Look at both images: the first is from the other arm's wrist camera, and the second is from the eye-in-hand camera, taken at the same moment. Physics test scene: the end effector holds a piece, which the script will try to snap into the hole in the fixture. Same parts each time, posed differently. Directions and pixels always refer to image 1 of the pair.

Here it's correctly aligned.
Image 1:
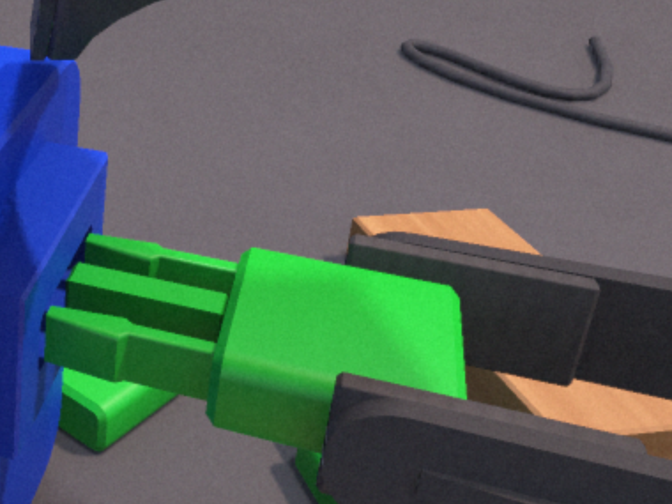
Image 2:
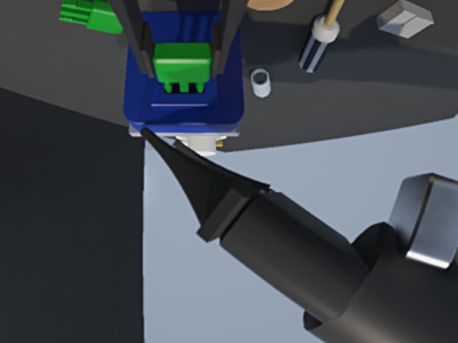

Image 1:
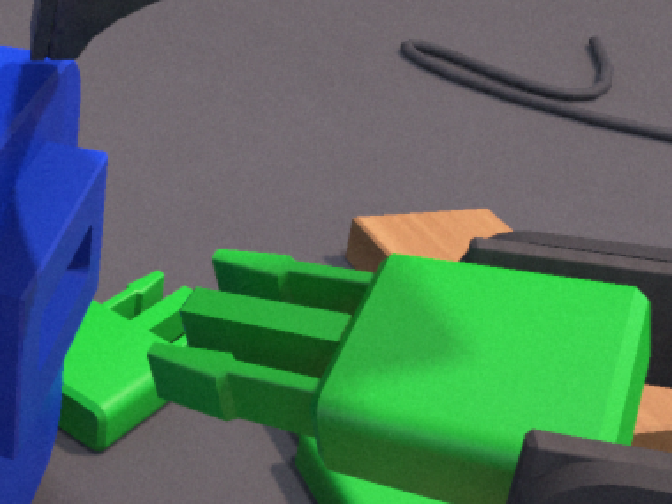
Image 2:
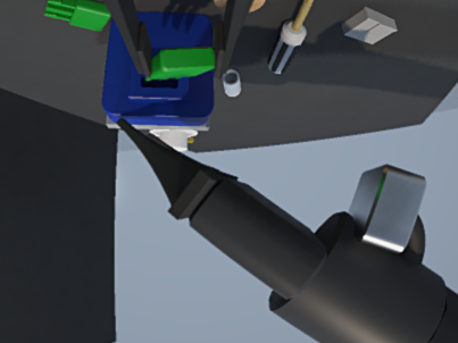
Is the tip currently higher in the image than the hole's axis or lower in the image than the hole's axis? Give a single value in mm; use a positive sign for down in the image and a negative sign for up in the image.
-0.1
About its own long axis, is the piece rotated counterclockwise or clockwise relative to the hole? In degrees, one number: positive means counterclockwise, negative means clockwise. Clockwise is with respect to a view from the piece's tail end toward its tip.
10
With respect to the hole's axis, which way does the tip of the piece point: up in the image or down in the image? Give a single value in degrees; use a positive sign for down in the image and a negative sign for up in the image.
1
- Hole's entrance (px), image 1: (67, 293)
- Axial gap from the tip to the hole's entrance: 14.0 mm

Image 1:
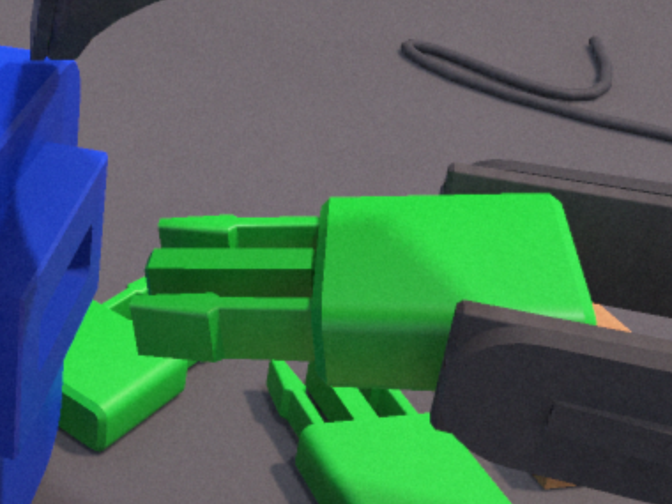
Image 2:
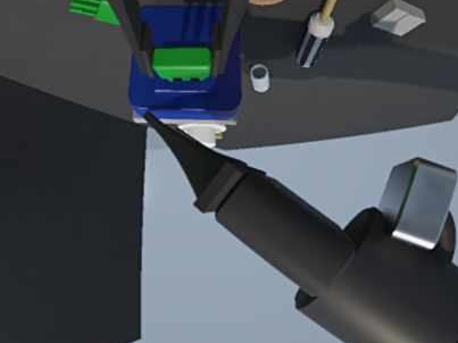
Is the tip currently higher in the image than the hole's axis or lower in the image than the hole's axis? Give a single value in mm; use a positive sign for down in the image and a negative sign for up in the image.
-3.1
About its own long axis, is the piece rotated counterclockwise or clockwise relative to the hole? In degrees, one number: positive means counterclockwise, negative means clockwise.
1
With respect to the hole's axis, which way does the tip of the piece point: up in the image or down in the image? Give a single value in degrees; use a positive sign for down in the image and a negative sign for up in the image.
11
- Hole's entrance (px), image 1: (67, 293)
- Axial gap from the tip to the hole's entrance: 9.2 mm
